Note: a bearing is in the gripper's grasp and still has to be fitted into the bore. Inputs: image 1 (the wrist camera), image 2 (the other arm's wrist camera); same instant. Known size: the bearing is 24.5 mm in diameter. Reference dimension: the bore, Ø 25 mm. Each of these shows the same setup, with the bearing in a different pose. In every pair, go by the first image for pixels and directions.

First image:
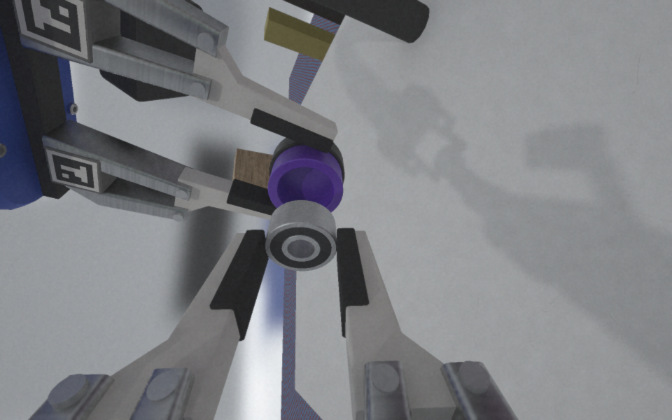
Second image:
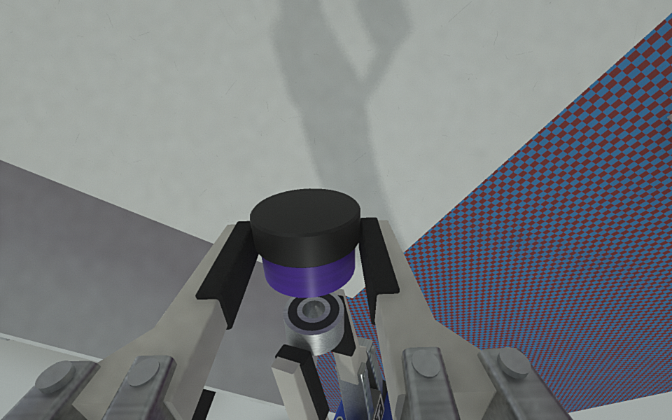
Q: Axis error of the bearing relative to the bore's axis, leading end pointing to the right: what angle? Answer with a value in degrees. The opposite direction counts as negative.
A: 0
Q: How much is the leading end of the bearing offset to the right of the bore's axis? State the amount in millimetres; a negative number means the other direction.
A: 0
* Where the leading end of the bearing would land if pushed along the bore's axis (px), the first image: [305, 192]

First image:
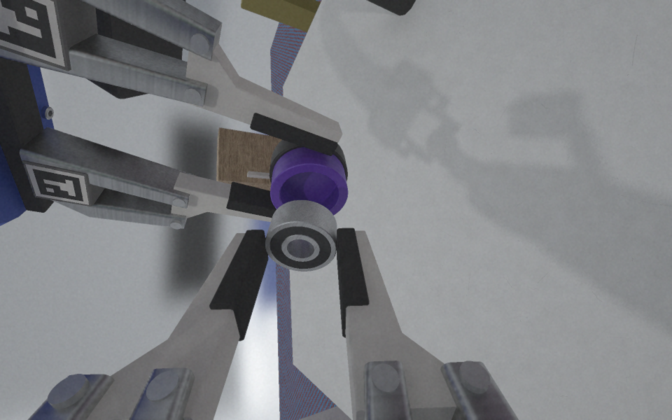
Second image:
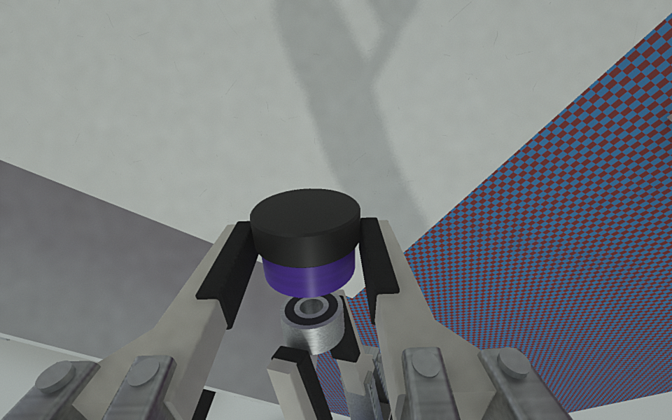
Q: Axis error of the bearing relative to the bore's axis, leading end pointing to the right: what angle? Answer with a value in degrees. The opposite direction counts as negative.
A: 7
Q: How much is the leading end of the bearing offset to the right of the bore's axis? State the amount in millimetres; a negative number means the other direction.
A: -2
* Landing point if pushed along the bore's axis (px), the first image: [304, 195]

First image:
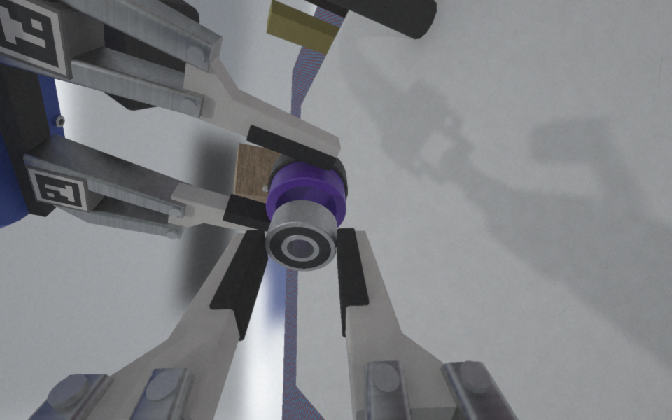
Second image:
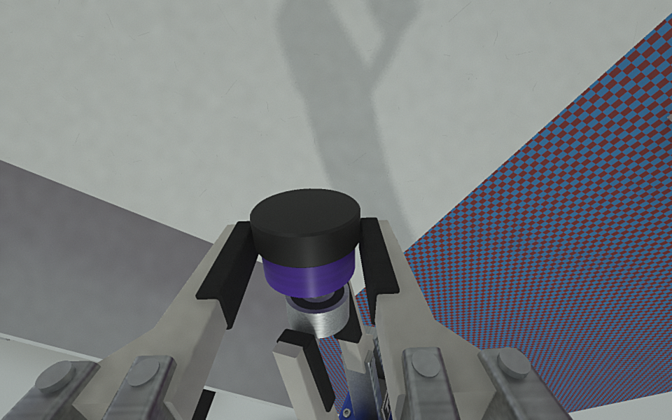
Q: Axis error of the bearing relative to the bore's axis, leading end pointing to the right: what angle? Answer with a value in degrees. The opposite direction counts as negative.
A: 4
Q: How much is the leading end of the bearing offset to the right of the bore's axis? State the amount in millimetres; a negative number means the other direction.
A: 0
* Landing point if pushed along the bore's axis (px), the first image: [306, 207]

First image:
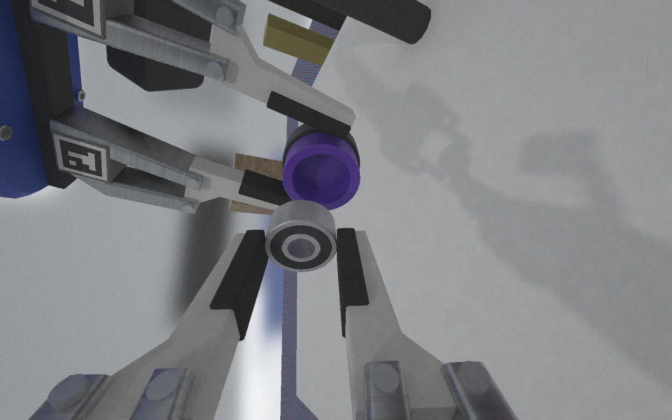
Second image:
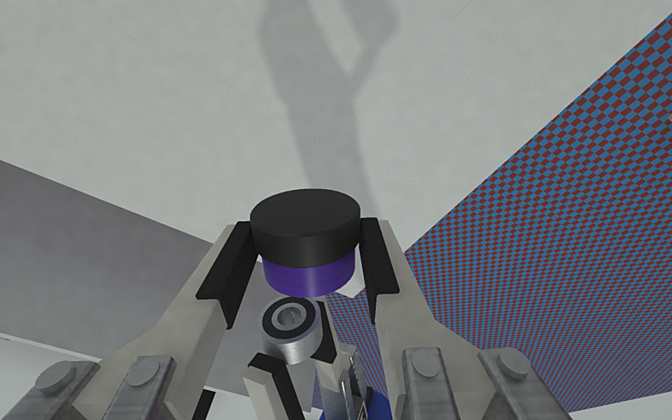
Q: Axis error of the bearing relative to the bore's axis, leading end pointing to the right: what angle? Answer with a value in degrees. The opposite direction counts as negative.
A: -1
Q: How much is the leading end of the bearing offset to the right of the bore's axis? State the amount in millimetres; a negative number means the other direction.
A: -7
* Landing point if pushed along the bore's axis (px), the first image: [305, 194]

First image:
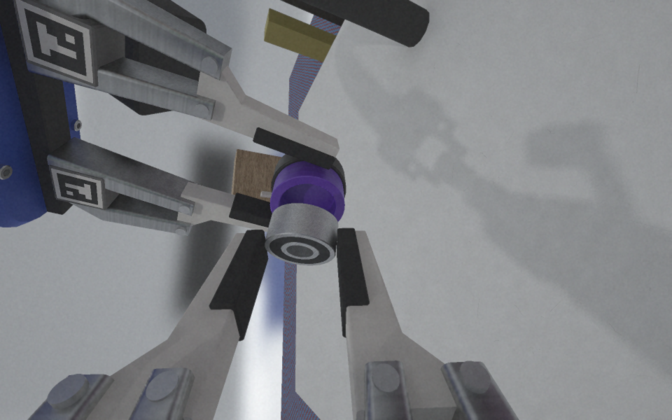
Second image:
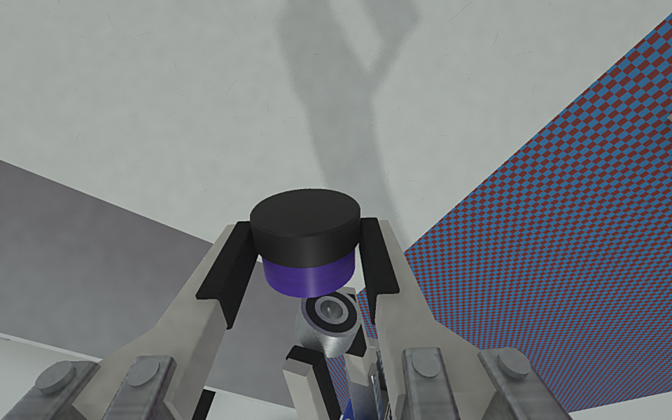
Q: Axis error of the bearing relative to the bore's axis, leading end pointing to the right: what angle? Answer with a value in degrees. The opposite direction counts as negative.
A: 5
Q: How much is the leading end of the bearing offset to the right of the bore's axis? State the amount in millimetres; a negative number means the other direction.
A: -1
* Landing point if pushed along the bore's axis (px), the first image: [307, 193]
